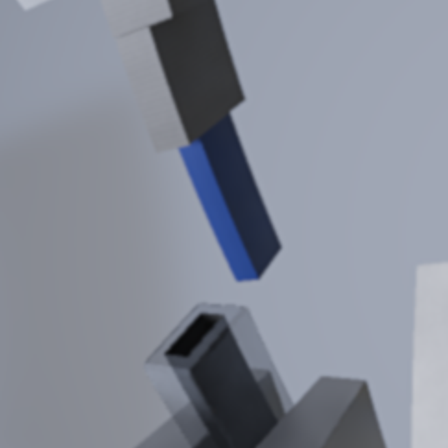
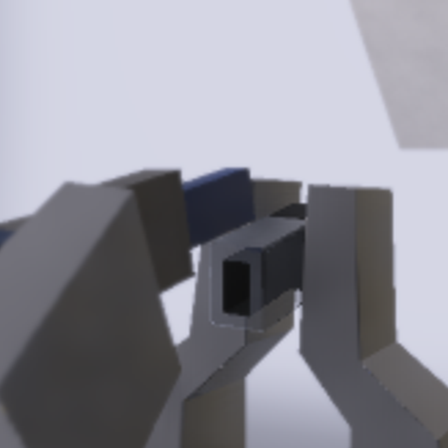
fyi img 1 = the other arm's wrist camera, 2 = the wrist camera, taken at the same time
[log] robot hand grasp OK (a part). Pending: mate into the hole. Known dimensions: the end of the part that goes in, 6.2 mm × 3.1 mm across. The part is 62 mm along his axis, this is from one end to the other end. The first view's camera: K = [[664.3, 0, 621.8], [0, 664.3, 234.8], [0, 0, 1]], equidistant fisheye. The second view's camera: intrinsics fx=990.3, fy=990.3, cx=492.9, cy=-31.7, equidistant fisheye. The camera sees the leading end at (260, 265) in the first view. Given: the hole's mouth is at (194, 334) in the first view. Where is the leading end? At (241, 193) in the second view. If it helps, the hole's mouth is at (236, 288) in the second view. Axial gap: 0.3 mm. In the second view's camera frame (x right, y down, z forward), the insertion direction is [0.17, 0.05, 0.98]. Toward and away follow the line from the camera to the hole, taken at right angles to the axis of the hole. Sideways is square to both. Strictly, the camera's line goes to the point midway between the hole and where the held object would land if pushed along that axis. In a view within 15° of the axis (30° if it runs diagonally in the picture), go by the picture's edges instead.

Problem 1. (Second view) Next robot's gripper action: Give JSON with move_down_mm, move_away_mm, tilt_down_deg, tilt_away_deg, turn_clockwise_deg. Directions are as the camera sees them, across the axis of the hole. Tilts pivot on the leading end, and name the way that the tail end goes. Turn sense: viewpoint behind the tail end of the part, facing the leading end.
{"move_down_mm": 9.7, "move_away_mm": 6.7, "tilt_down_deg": 0, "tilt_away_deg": -3, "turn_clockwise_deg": 7}
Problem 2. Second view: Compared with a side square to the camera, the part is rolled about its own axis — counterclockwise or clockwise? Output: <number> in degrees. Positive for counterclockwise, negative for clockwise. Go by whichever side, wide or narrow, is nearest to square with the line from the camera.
-18.8
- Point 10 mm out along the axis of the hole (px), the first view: (153, 245)
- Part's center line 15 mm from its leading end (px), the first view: (208, 138)
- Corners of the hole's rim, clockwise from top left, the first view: (200, 312), (225, 314), (187, 357), (162, 354)
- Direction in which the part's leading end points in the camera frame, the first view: [0.13, 0.84, 0.52]
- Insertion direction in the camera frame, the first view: [0.08, 0.86, 0.51]
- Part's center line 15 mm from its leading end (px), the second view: (176, 219)
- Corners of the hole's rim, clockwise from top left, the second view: (221, 259), (249, 263), (250, 317), (223, 313)
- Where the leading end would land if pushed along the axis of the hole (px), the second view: (242, 192)
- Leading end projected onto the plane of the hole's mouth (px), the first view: (261, 267)
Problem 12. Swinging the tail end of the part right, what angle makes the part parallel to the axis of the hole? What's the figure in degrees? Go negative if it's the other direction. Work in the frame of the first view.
2.7
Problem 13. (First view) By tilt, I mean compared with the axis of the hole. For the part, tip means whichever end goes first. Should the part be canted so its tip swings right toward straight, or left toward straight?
Left
